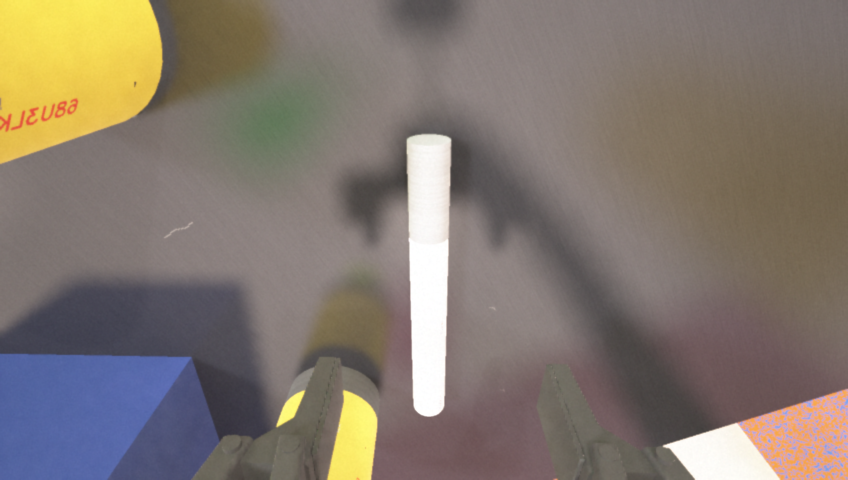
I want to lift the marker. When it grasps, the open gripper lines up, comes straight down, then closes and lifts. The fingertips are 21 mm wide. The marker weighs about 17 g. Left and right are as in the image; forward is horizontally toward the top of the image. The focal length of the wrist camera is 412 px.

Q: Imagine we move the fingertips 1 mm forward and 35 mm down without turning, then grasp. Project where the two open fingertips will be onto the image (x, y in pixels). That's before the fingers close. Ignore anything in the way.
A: (356, 313) and (520, 318)

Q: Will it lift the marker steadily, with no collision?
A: No
